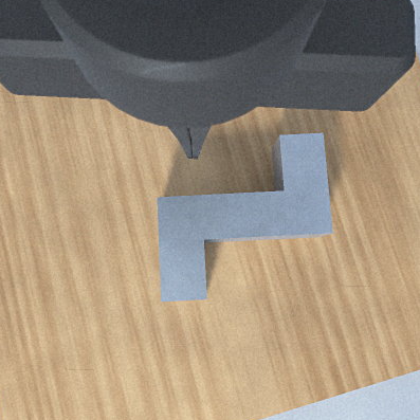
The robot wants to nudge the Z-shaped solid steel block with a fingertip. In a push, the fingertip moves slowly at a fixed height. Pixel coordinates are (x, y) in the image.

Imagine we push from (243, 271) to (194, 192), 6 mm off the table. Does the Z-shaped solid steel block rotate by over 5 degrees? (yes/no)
yes
